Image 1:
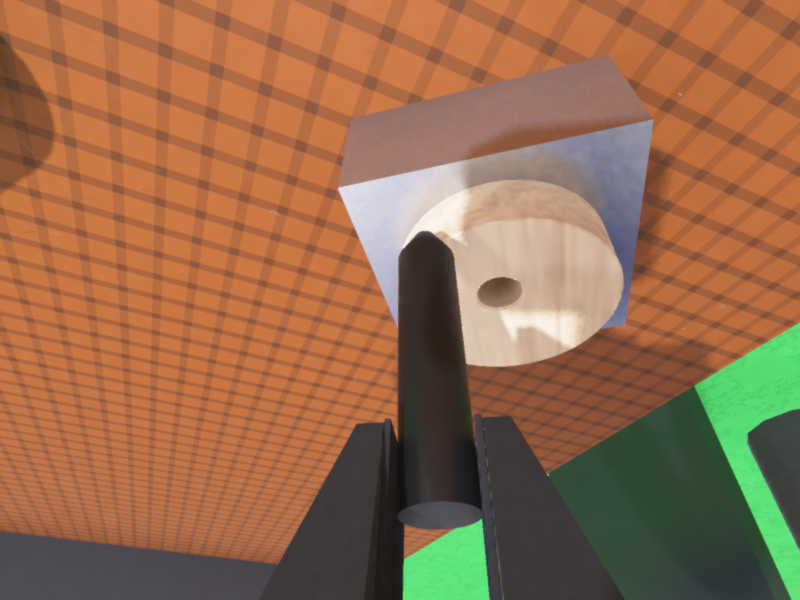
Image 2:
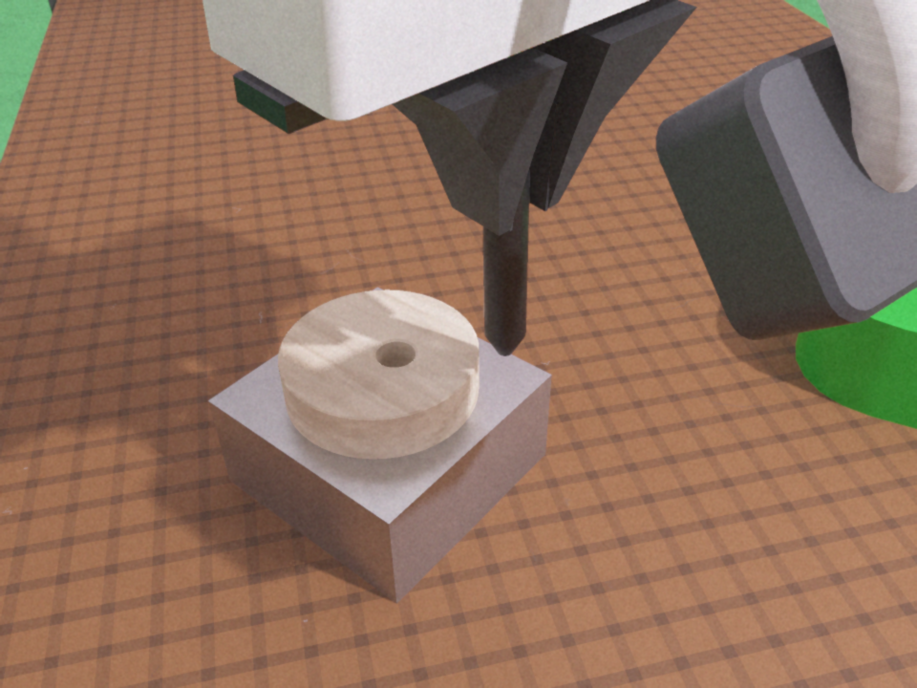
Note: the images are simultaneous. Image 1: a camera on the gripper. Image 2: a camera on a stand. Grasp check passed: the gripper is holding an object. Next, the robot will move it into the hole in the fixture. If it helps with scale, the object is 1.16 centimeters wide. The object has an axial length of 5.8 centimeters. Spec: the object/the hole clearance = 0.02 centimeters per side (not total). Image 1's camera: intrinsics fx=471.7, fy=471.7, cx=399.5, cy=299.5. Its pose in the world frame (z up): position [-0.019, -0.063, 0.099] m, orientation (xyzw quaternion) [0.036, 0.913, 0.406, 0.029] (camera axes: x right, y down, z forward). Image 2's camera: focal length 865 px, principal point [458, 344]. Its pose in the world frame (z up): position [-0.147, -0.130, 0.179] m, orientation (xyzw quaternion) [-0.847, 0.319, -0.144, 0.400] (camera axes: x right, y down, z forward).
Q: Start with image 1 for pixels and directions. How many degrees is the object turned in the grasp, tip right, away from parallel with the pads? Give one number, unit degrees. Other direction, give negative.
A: -1
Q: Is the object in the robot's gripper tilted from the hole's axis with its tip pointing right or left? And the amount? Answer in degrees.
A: 1° left
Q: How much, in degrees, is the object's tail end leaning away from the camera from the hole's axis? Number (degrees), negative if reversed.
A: 0
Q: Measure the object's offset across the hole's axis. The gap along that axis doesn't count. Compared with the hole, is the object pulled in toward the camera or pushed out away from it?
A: Pulled in
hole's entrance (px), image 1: [500, 294]
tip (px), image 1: [424, 238]
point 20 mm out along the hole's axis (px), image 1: [509, 356]
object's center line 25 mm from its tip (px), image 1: [429, 328]
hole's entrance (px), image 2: [395, 352]
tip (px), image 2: [505, 351]
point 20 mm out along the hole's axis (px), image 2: [391, 298]
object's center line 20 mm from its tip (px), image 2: [505, 294]
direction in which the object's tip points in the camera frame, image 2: [0.03, 0.76, 0.65]
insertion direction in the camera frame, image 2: [0.01, 0.77, 0.64]
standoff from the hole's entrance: 7.2 mm
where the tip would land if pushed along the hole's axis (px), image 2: [504, 370]
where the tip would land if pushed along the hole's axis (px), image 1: [424, 217]
